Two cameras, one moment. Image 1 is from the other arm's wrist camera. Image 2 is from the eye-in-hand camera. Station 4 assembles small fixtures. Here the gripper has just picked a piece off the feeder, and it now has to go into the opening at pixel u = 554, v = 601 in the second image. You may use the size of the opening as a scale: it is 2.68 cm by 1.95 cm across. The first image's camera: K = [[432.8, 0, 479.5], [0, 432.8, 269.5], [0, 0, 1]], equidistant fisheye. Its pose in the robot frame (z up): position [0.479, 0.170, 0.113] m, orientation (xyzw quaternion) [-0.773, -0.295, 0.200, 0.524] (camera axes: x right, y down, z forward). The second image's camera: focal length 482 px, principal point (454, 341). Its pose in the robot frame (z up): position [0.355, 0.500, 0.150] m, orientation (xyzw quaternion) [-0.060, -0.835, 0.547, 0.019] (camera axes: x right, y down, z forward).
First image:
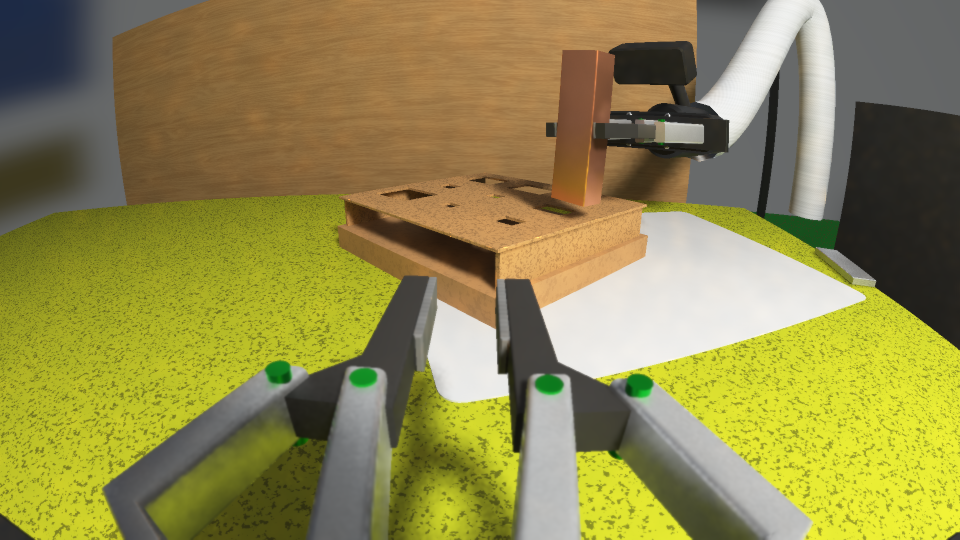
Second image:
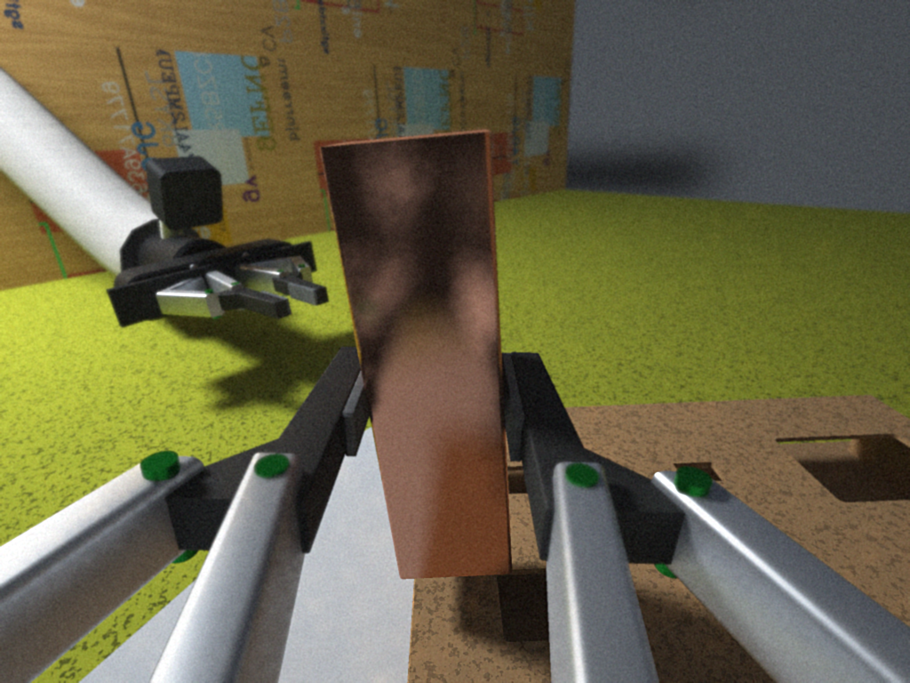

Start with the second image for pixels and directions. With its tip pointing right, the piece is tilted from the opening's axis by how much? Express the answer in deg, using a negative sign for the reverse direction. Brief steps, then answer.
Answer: Tip at (455, 543)
50 mm back along its center line: (435, 366)
If it were straight, that would be at (447, 364)
The difference has a component of 11.5 px left
At about 4.77 px/mm, that's 11.5 / 4.77 = 2.4 mm
Its top leans asin(2.4 / 50) = 3° that way, so its tip points right
Final answer: 3

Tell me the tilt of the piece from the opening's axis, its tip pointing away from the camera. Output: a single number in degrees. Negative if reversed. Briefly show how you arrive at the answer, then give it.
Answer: Tip at (455, 543)
50 mm back along its center line: (435, 366)
If it were straight, that would be at (447, 364)
The difference has a component of 2.3 px toward the camera
At about 2.24 px/mm, that's 2.3 / 2.24 = 1.0 mm
Its top leans asin(1.0 / 50) = 1° that way, so its tip points away from the camera
Final answer: 1

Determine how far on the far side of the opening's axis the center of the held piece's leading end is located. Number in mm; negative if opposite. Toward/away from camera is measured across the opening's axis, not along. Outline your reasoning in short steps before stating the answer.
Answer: The second image: tip at (455, 543), opening at (554, 601)
The first image: tip at (575, 200), opening at (553, 209)
Let g be the gap along the axis, d the offset away from the second image's camera, and s the offset to the right in the second image
s ≈ -24.4 mm
In the second image it looks 8.6 mm out along the axis: 0.62 g + 0.77 d + 0.11 s = 8.6
In the first image it looks 6.8 mm out along the axis: 0.97 g - 0.17 d + 0.16 s = 6.8
Solving: g = 11.9 mm, d = 5.1 mm
Final answer: 5.1

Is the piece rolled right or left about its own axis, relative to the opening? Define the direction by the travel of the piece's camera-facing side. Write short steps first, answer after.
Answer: Across its tip, its midline runs from (403, 546) to (509, 540)
Matched to the opening, that would run from (403, 547) to (508, 539)
So it's rolled about 2° left
Final answer: left

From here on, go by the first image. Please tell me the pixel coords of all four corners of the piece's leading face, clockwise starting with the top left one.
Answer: (550, 197), (568, 194), (601, 203), (583, 206)

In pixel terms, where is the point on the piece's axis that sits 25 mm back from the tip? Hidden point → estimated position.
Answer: (579, 161)

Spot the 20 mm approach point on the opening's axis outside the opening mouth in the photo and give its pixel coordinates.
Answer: (554, 181)

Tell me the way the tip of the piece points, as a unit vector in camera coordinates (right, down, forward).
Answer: [-0.05, 0.92, 0.40]

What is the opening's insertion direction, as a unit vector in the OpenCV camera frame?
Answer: [0.00, 0.93, 0.37]

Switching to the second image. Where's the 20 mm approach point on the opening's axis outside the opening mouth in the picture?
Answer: (558, 540)

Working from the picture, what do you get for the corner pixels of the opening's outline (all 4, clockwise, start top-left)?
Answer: (495, 570), (597, 566), (622, 637), (504, 642)

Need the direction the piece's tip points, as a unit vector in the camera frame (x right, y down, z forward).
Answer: [0.08, 0.91, 0.41]

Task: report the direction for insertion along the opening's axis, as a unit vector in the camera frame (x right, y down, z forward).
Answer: [0.03, 0.92, 0.40]

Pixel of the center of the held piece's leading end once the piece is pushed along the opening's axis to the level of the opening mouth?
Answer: (457, 577)

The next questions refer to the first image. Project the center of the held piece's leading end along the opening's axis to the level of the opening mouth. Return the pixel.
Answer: (574, 218)
